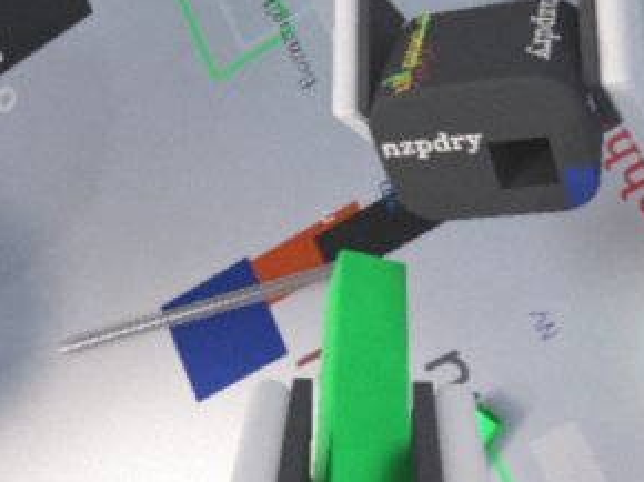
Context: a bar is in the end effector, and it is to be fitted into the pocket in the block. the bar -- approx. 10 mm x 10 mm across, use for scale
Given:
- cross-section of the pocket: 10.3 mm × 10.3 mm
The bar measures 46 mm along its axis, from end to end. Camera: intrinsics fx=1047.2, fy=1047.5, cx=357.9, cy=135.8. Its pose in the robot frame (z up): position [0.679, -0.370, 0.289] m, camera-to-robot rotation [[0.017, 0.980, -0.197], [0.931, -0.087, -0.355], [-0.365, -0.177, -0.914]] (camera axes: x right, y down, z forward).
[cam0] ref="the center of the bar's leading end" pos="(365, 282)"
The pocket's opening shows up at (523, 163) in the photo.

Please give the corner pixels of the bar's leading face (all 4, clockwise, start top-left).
(340, 249), (407, 263), (389, 313), (324, 300)

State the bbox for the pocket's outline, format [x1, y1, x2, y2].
[485, 136, 561, 189]

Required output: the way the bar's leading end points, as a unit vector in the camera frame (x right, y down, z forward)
[0.02, -0.53, 0.84]

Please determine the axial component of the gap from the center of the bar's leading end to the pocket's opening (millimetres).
30.5

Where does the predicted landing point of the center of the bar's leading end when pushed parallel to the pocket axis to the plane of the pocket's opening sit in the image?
(404, 147)

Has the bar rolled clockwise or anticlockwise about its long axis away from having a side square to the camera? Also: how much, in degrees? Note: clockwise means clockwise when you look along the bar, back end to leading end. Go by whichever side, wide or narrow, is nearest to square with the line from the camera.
13° clockwise

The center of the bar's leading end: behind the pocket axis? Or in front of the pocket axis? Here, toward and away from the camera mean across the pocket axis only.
behind

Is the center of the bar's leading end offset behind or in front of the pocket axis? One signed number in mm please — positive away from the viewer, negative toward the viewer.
+2.4

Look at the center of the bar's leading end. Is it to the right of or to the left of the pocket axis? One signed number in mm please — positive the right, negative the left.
-19.8

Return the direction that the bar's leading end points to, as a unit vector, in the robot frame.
[-0.69, -0.23, -0.69]

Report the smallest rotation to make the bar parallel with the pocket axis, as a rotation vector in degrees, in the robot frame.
[9, 5, -10]

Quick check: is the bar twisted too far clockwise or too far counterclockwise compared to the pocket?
clockwise

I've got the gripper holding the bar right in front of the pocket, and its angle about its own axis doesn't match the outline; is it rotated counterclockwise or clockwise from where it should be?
It's rotated 32° clockwise from where it should be.

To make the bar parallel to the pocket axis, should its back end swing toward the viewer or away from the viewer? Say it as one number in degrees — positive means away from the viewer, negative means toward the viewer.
+10

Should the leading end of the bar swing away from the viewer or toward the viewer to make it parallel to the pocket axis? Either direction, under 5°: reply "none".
toward
